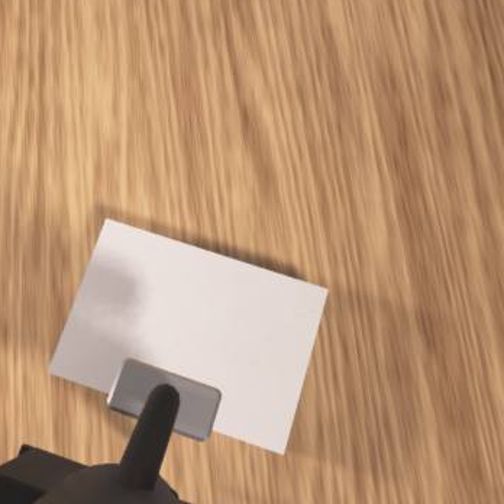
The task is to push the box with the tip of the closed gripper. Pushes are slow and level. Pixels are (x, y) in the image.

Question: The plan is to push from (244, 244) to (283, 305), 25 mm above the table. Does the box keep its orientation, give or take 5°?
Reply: No.
